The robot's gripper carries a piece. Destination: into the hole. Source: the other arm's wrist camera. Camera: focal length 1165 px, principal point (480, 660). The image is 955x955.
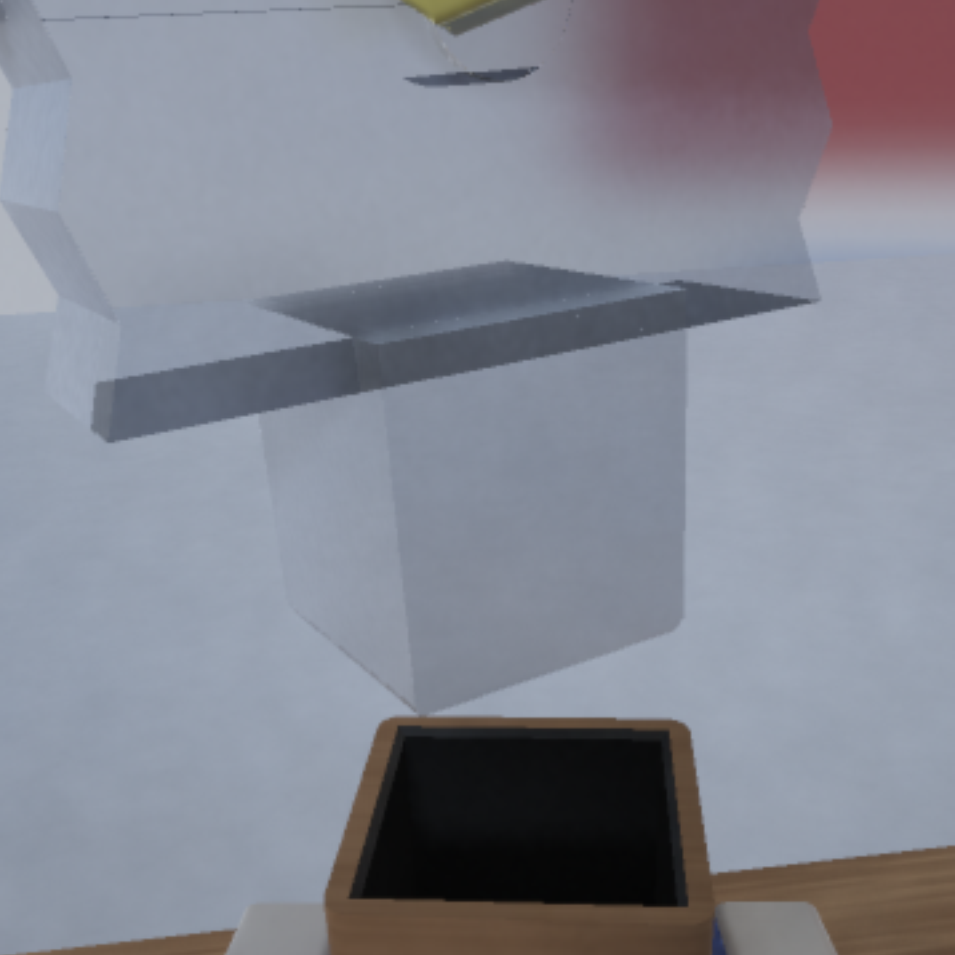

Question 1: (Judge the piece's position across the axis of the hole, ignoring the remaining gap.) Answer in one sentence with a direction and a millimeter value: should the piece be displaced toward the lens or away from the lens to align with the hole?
It should be displaced 0.8 mm toward the lens.

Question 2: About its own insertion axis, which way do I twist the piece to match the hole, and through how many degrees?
Clockwise, through 36 degrees.

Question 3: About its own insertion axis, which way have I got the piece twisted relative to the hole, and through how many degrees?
Counterclockwise, through 36 degrees.

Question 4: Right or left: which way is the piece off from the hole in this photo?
It's off to the left.

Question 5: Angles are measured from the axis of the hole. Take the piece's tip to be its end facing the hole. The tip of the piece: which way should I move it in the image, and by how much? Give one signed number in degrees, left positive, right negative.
2°
